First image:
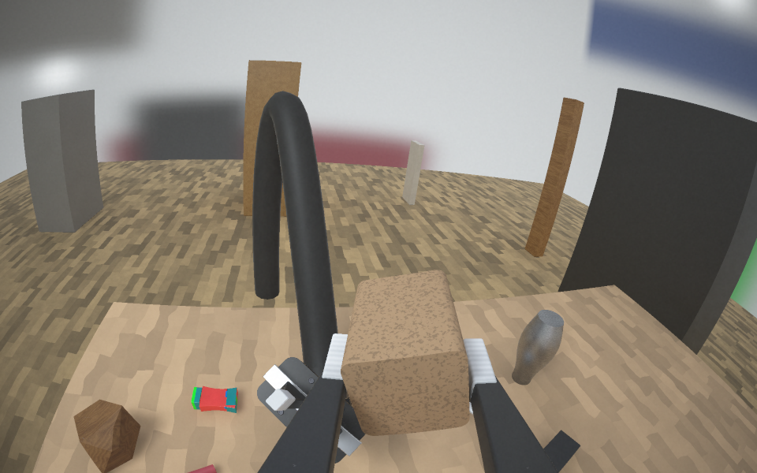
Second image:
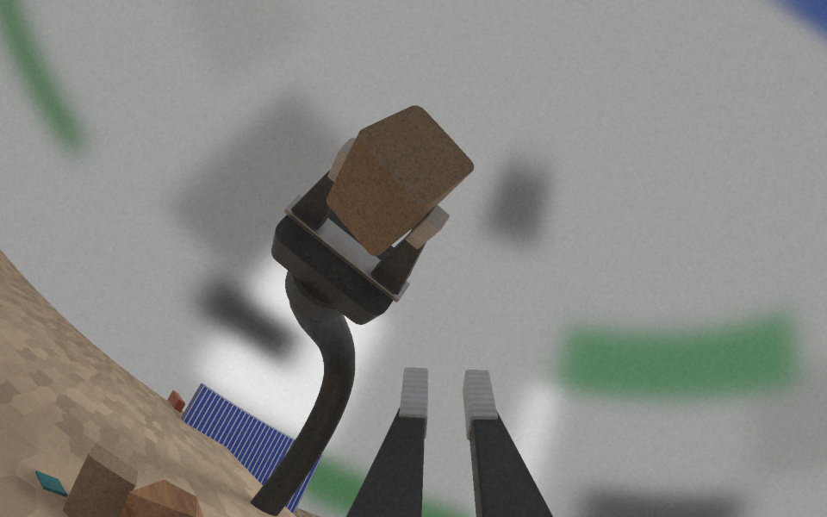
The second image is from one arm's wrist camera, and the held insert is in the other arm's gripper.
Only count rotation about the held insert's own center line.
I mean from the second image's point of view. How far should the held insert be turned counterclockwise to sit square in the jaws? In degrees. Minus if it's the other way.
+12
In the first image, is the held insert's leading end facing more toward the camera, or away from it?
Away
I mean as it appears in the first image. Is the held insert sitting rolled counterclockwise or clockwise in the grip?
Counterclockwise
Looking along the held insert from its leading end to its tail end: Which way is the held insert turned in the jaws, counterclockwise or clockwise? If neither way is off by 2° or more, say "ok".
Clockwise
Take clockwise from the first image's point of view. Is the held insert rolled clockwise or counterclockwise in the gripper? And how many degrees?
Counterclockwise, 12°
